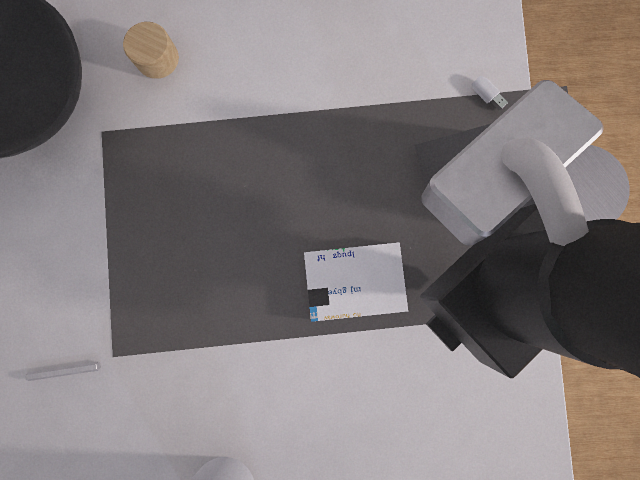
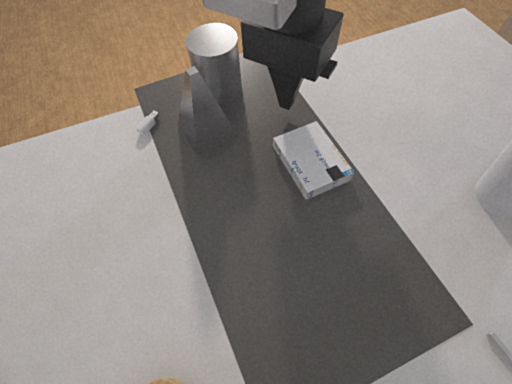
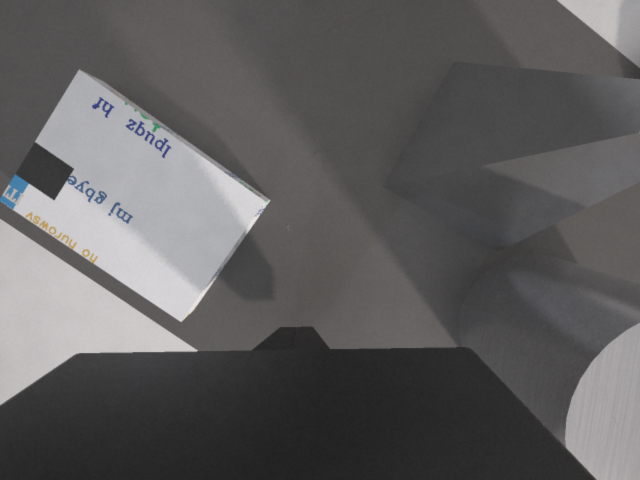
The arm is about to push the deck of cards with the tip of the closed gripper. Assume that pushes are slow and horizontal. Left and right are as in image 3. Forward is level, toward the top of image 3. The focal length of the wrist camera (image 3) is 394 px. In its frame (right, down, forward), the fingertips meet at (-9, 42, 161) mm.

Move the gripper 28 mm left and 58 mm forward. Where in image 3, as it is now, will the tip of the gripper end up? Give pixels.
(223, 198)

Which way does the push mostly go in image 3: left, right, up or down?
up

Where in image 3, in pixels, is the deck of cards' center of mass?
(141, 200)

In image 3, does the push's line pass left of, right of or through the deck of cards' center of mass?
Right of it

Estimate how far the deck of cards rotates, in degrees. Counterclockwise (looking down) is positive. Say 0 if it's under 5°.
22
